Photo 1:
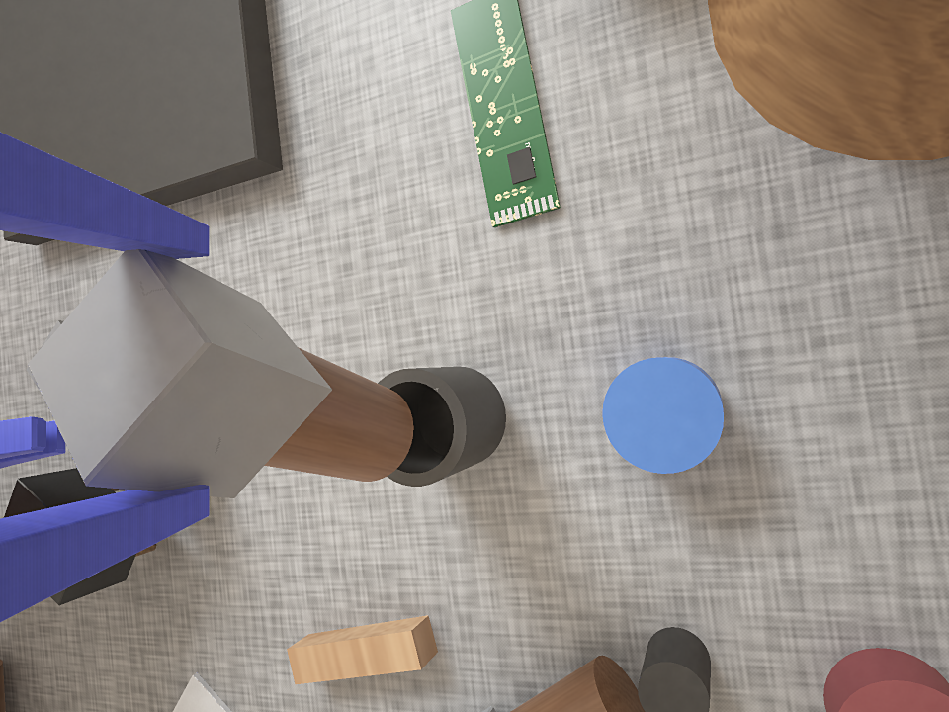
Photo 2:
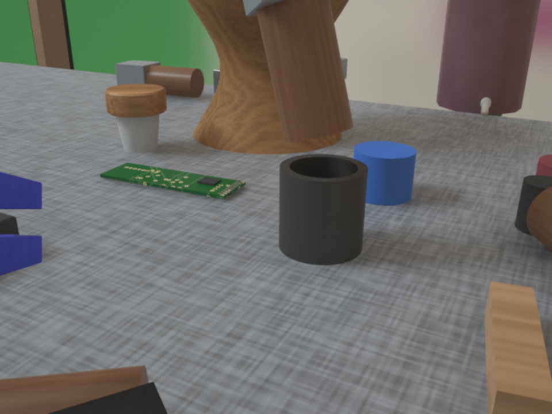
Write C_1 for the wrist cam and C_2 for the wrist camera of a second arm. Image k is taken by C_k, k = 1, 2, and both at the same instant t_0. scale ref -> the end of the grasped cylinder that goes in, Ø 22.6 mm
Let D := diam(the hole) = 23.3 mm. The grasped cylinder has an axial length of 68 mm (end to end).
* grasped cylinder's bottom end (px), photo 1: (370, 433)
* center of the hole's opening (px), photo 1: (411, 427)
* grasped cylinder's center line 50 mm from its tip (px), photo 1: (209, 384)
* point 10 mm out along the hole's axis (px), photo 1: (391, 432)
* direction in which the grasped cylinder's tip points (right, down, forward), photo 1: [0.37, 0.27, 0.89]
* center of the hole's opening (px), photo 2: (323, 166)
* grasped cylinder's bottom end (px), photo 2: (318, 133)
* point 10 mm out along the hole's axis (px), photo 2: (324, 137)
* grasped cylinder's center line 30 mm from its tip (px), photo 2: (299, 38)
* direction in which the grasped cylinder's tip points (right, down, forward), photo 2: [0.21, 0.95, 0.23]
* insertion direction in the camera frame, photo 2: [-0.01, 0.92, 0.38]
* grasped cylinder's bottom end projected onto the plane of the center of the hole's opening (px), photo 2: (317, 170)
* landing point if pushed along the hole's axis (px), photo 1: (397, 427)

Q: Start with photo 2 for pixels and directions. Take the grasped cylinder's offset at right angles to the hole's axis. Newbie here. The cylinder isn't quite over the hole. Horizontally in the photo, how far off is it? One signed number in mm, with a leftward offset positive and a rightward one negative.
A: +2.0 mm

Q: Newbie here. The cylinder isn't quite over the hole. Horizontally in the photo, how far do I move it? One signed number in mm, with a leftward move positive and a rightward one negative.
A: -2.0 mm

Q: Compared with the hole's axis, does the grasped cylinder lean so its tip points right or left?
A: right

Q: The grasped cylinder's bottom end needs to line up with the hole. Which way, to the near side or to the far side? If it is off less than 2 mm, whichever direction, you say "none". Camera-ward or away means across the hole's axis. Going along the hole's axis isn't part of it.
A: far side

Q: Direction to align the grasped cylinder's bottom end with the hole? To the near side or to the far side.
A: far side

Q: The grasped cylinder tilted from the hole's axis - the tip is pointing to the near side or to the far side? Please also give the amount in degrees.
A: near side, 8 deg

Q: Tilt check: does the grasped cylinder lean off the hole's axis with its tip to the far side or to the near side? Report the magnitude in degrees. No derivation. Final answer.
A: near side, 8 deg
